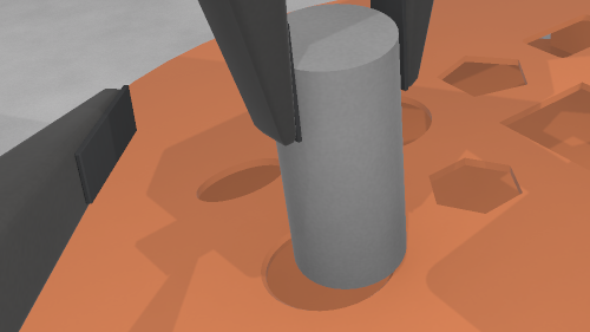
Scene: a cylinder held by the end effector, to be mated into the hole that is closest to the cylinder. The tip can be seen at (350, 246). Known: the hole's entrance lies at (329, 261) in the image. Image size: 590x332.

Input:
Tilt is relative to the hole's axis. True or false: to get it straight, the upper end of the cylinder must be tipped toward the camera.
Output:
False

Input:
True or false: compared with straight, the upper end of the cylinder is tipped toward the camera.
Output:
True

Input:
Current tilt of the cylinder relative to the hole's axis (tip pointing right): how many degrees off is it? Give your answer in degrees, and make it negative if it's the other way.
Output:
-1

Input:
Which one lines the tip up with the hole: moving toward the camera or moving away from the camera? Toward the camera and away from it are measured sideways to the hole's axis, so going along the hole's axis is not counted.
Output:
toward

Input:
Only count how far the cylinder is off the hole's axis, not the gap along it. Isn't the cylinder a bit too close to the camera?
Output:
No

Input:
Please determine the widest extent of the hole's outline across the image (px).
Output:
129 px

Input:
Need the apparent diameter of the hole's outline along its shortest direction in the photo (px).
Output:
84 px

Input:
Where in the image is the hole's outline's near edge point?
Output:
(335, 306)

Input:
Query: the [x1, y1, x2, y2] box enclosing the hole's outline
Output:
[265, 221, 393, 307]

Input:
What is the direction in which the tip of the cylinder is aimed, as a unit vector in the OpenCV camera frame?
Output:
[0.02, 0.82, 0.57]

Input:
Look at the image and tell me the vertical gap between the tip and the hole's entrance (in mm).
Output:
2.3 mm

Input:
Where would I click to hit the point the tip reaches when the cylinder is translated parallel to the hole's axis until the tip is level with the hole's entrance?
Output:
(351, 254)
